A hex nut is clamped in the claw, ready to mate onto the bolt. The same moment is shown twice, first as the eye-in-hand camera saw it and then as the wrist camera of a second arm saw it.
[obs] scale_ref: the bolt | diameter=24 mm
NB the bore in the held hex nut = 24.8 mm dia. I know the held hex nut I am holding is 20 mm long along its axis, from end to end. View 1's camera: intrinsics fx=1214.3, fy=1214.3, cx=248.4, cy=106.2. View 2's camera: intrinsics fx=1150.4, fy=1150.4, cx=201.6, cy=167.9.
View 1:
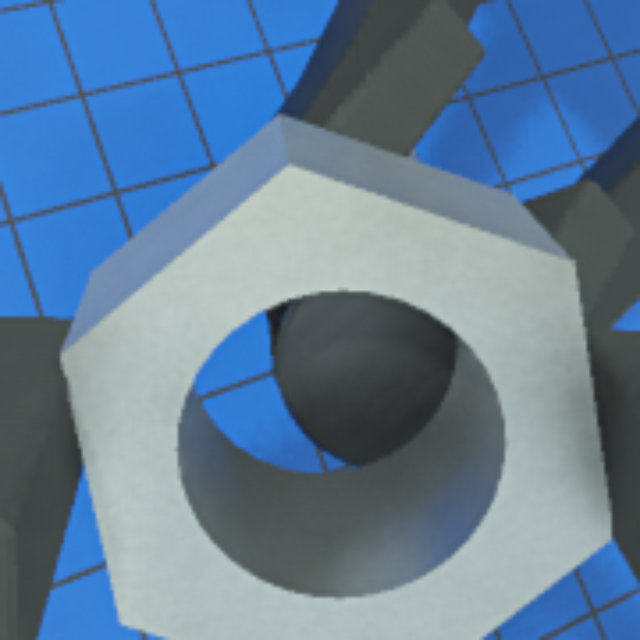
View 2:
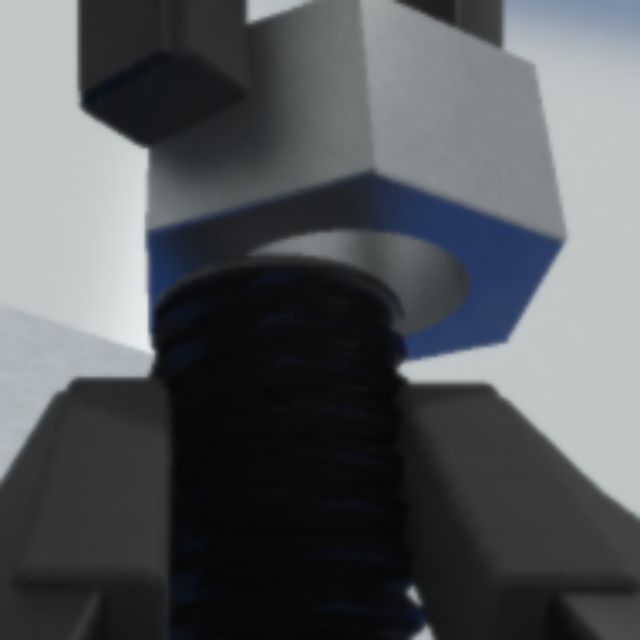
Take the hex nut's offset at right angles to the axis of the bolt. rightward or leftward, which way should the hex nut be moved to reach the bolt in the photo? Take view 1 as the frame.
rightward
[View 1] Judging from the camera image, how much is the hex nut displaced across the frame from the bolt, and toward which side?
6.2 mm toward the left
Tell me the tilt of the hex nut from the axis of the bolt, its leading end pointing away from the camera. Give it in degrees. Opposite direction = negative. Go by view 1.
0
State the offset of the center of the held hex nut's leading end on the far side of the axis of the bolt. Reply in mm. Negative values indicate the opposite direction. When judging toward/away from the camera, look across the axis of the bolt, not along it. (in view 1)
-4.8
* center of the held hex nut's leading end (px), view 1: (322, 347)
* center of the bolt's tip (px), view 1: (396, 362)
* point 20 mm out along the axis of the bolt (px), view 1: (431, 458)
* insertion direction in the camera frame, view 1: [-0.02, -0.17, 0.99]
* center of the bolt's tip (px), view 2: (275, 308)
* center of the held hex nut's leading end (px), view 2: (342, 293)
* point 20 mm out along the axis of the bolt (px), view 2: (269, 133)
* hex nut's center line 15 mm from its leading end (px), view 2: (333, 165)
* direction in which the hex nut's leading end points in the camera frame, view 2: [-0.01, 0.84, -0.54]
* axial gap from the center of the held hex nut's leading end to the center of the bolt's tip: 3.5 mm
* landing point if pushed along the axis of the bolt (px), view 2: (344, 326)
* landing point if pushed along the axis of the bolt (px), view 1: (319, 333)
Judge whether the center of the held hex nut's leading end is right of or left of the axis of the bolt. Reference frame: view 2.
right
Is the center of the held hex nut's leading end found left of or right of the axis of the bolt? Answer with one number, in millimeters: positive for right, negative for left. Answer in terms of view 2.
6.5
